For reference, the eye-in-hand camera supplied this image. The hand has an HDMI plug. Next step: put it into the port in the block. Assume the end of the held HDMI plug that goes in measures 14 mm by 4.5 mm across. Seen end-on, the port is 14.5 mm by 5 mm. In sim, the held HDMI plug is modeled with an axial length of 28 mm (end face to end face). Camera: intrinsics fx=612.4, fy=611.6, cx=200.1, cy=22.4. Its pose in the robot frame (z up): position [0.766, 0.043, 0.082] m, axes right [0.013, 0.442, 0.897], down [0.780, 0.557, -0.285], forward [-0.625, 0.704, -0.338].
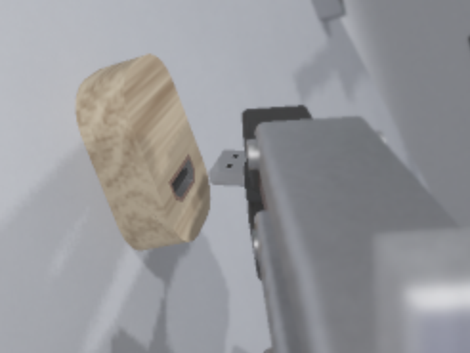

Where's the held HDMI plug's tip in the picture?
[216, 168]
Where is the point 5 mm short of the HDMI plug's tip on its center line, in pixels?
[235, 169]
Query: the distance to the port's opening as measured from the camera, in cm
16.2 cm
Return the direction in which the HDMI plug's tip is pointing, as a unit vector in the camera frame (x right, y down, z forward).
[-0.96, 0.02, 0.29]
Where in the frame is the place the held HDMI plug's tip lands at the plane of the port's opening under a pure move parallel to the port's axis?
[186, 175]
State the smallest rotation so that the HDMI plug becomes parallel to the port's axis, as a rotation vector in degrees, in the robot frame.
[12, -10, 0]
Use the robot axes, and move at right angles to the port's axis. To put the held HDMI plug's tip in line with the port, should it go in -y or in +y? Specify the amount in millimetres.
1.7 mm -y
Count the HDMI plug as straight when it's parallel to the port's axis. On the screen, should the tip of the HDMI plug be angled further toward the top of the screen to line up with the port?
No
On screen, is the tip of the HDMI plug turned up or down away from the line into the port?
up
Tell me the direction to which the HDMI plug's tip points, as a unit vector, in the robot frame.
[-0.18, -0.21, -0.96]
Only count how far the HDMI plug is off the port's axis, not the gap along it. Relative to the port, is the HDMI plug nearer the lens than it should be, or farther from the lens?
Farther
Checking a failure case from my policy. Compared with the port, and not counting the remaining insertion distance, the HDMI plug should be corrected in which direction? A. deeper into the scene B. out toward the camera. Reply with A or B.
B
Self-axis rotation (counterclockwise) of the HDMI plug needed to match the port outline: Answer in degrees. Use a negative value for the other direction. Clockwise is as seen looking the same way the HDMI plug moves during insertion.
3
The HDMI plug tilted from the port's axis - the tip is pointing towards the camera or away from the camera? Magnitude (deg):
6° towards
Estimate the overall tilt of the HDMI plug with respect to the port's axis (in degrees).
16
